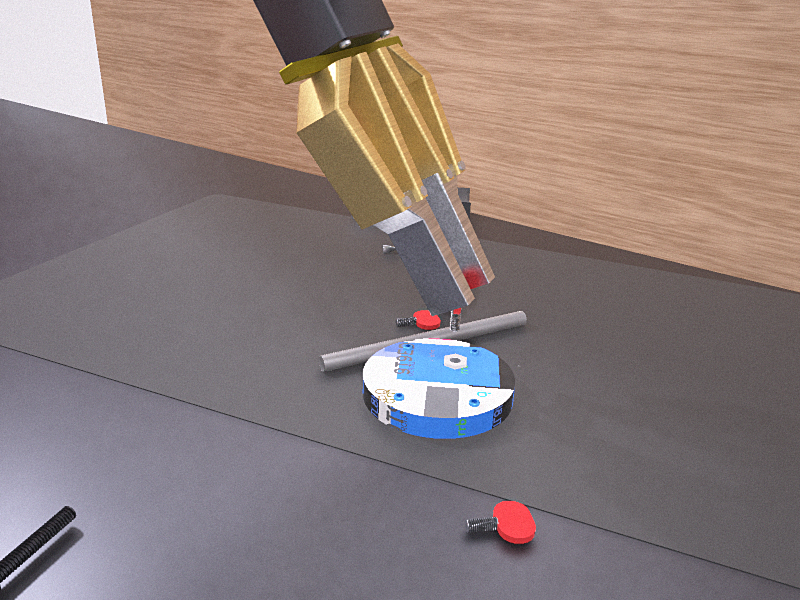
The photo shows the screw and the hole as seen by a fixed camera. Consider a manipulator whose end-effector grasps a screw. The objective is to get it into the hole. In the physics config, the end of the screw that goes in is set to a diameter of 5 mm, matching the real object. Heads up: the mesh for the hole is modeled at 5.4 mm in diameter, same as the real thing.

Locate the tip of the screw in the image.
(454, 329)
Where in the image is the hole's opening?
(455, 359)
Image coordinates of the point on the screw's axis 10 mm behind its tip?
(456, 311)
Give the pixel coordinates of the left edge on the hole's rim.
(450, 359)
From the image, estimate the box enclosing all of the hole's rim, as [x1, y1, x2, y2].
[450, 357, 460, 362]
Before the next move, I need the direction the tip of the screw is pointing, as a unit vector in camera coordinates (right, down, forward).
[-0.04, 0.87, 0.49]
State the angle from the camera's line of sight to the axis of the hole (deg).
60
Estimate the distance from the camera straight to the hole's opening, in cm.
36.1 cm
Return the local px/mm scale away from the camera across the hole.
1.0
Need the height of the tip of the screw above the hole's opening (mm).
17.4
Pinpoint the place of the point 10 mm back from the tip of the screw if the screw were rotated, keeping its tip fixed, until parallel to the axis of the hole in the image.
(455, 310)
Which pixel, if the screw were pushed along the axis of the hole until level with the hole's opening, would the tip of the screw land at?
(452, 359)
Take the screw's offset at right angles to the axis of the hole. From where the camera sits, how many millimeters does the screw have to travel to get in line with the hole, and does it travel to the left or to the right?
1.5 mm, to the right
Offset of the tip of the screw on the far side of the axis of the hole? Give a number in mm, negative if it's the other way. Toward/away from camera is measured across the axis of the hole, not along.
0.0
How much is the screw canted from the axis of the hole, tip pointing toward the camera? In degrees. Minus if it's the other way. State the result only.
-4
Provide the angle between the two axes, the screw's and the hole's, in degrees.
4
